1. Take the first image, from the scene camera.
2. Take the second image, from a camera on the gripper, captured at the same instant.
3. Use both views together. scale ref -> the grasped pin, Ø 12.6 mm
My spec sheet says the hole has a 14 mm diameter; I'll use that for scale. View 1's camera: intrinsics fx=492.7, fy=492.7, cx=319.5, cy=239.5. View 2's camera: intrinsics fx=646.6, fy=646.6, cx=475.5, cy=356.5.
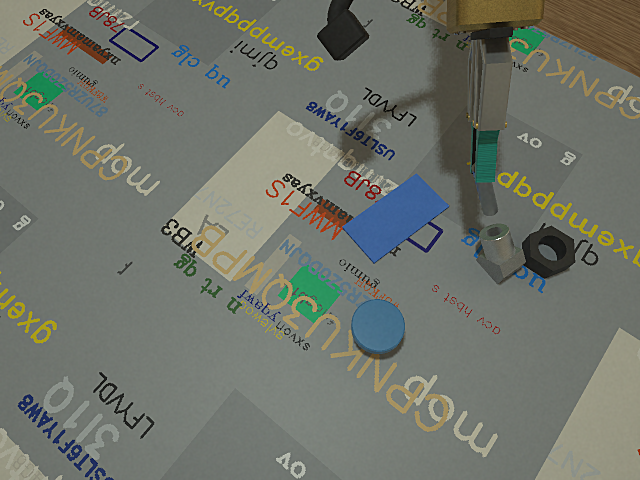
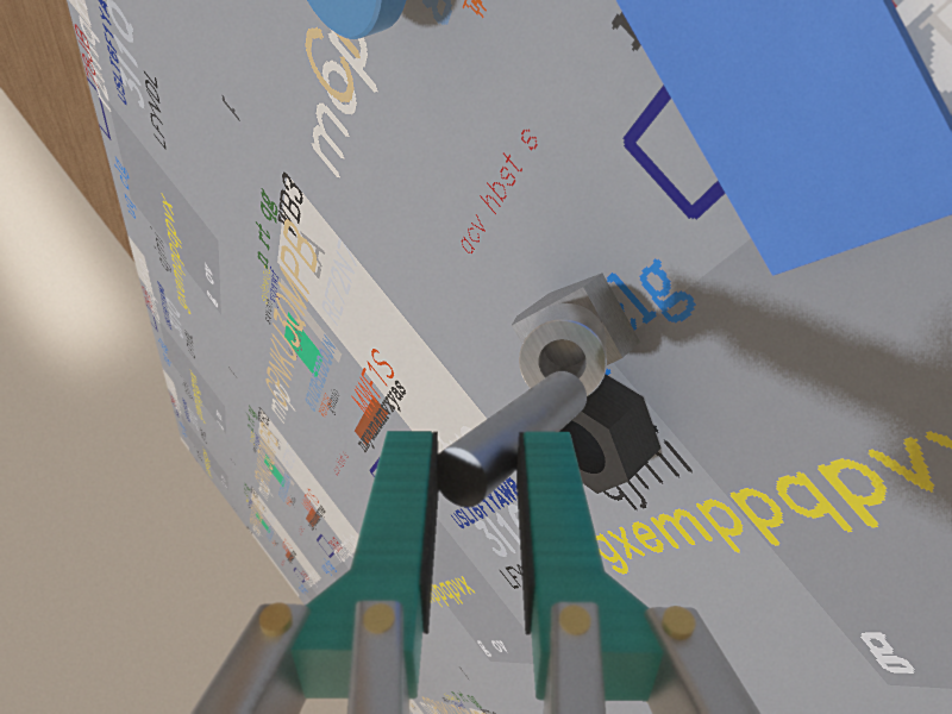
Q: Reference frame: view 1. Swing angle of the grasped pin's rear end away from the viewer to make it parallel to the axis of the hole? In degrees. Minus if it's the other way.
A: 19
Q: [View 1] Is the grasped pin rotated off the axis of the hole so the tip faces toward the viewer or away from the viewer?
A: Away
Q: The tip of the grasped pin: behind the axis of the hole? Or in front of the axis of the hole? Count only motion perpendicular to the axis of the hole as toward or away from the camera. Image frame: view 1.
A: Behind
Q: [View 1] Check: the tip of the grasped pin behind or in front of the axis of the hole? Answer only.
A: Behind
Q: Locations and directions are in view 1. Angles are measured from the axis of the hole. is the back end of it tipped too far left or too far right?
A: right
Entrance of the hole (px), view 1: (493, 231)
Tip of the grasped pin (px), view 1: (490, 210)
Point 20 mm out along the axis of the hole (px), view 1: (488, 212)
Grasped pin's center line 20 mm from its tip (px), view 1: (486, 195)
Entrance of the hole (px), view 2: (562, 362)
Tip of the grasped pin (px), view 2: (564, 394)
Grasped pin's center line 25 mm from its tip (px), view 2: (522, 427)
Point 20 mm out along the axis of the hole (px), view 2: (557, 384)
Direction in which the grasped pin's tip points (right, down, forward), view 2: [0.50, -0.26, 0.83]
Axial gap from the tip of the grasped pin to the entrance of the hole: 2.04 cm
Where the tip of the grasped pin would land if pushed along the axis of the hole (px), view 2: (568, 370)
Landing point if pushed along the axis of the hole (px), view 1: (496, 229)
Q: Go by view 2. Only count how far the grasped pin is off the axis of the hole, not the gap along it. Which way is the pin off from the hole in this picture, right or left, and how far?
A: Right, 2.1 mm
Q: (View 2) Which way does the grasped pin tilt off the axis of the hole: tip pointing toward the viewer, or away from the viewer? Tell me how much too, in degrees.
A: 3° toward
